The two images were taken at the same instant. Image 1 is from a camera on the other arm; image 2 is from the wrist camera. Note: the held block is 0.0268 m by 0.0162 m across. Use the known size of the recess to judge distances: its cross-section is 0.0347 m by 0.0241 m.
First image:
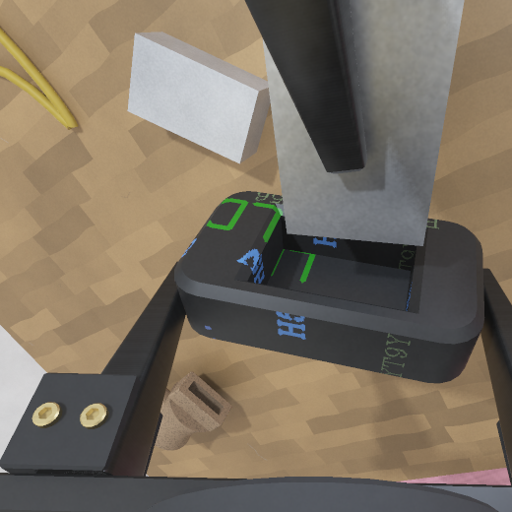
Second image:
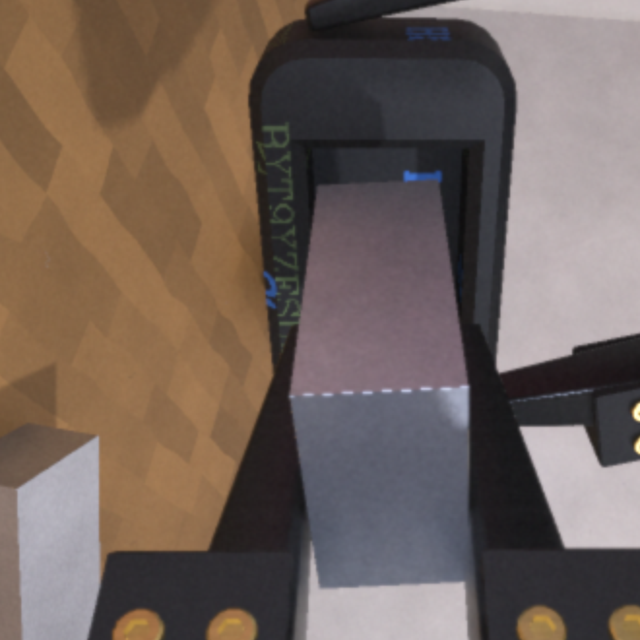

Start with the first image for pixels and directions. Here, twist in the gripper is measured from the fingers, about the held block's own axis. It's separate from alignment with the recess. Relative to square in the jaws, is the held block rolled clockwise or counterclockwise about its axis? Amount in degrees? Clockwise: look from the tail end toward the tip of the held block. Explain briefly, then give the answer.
Across its tip, its midline runs from (296, 209) to (424, 220)
Square in the fingers, that would run from (296, 207) to (423, 222)
So it's rolled about 3° counterclockwise
Answer: counterclockwise, 3 degrees
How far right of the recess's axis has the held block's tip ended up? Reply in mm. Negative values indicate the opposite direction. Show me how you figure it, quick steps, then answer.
Tip at (358, 215), recess at (337, 251)
Gap along the axis ≈ 10.5 mm
Pushed straight in, it lands at (355, 252)
Its miss has a component of 17.6 px right
Scale that way ≈ 4.43 px/mm
Offset = 17.6 / 4.43 = 4.0 mm
Answer: 4.0
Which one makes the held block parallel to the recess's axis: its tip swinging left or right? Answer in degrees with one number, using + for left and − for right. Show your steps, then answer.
Tip at (358, 215)
30 mm back along its center line: (362, 62)
If it were straight, that would be at (372, 62)
The difference has a component of 9.5 px left
At about 6.3 px/mm, that's 9.5 / 6.3 = 1.5 mm
Its tail end leans asin(1.5 / 30) = 3° that way, so its tip points right
Answer: 3
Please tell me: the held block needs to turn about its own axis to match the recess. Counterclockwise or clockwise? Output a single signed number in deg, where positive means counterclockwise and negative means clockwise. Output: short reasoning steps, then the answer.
Across its tip, its midline runs from (296, 209) to (424, 220)
Matched to the recess, that would run from (296, 207) to (423, 222)
So it's rolled about 3° counterclockwise
Answer: -3
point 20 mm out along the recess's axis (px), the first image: (341, 174)
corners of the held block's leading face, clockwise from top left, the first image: (304, 188), (424, 197), (423, 246), (286, 233)
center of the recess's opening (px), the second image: (387, 261)
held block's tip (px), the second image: (383, 269)
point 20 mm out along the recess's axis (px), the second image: (388, 326)
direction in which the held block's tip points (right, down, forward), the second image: [-0.02, -0.58, 0.81]
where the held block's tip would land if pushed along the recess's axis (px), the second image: (383, 238)
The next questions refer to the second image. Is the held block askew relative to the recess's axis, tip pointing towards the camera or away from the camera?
towards
